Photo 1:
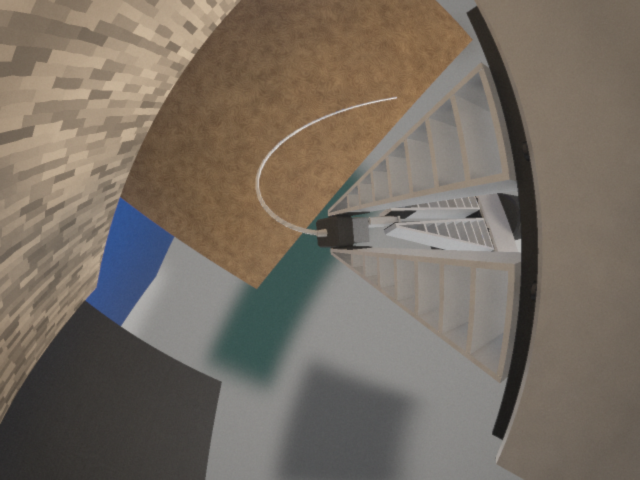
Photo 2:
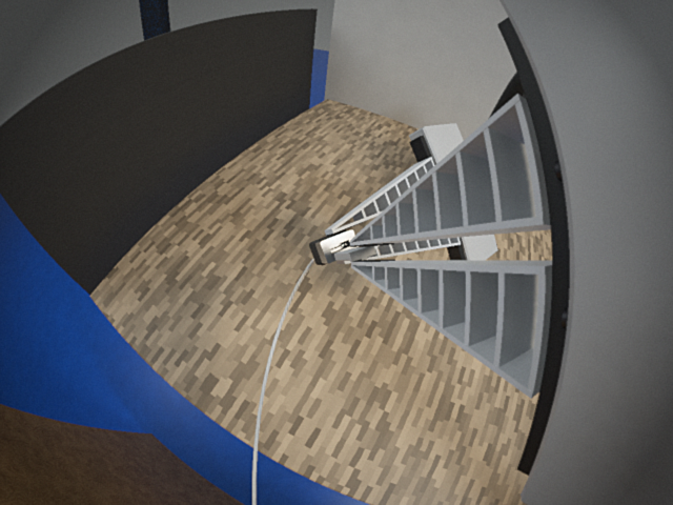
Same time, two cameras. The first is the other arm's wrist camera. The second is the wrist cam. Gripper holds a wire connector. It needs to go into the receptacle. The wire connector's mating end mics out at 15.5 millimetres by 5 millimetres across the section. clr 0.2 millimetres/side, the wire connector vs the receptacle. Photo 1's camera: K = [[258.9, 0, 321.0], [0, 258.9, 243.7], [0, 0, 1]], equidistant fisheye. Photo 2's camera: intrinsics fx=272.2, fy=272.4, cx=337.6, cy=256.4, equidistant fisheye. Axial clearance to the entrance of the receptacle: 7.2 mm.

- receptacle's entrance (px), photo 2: (340, 246)
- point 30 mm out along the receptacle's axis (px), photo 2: (359, 244)
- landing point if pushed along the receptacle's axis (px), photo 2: (341, 254)
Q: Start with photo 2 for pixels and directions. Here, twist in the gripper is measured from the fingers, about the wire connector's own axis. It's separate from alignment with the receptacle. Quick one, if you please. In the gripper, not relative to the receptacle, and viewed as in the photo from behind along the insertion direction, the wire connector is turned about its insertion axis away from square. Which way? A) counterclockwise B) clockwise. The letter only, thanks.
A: A
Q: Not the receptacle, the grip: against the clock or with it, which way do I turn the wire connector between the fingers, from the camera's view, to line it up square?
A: with
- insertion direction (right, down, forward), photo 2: [-0.38, 0.01, 0.93]
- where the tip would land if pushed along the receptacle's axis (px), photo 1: (355, 223)
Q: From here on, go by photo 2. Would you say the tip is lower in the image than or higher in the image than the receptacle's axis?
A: lower
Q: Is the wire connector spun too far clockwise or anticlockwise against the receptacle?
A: clockwise
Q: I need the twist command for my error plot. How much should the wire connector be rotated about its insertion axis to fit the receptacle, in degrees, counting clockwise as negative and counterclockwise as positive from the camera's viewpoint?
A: 6°
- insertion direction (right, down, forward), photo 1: [-0.90, 0.08, -0.42]
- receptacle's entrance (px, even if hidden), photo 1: (357, 230)
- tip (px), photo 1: (364, 222)
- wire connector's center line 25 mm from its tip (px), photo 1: (391, 221)
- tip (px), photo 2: (345, 254)
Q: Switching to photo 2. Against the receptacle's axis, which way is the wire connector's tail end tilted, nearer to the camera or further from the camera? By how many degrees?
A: 0°
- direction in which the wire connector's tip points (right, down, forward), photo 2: [-0.37, 0.01, 0.93]
